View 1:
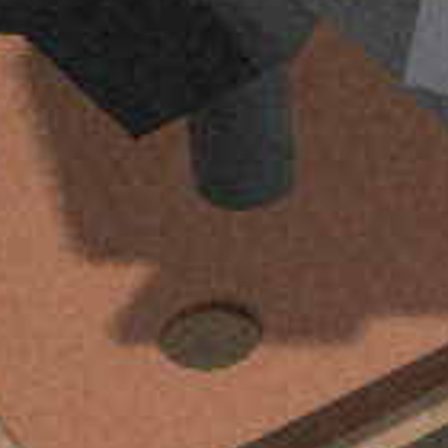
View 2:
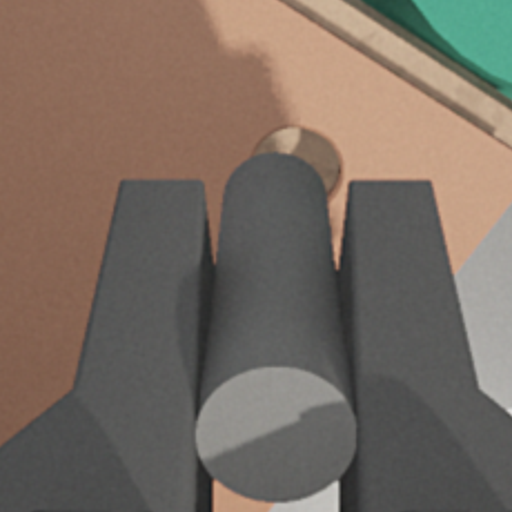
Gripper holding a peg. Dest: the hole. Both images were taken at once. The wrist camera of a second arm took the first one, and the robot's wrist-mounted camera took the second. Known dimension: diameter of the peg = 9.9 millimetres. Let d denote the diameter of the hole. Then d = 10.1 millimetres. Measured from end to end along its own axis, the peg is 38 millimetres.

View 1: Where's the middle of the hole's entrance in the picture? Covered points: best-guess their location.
(209, 331)
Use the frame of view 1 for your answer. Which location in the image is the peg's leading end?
(245, 176)
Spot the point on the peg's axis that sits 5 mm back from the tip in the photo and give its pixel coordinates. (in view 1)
(241, 136)
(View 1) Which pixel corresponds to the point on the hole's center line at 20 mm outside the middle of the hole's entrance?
(192, 180)
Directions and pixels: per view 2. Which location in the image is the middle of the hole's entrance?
(295, 171)
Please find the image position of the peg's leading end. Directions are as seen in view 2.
(274, 201)
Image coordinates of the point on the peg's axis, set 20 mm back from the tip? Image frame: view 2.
(275, 298)
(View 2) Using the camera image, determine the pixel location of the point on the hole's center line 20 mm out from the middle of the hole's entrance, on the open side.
(299, 244)
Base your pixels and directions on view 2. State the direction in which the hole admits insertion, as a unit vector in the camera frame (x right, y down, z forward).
[0.00, -0.38, 0.93]
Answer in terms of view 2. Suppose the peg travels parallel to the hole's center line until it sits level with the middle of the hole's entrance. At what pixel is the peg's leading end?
(275, 133)
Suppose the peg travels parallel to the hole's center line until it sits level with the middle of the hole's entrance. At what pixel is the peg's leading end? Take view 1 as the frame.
(260, 327)
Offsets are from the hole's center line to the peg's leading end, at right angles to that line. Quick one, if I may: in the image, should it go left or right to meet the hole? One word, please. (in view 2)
right
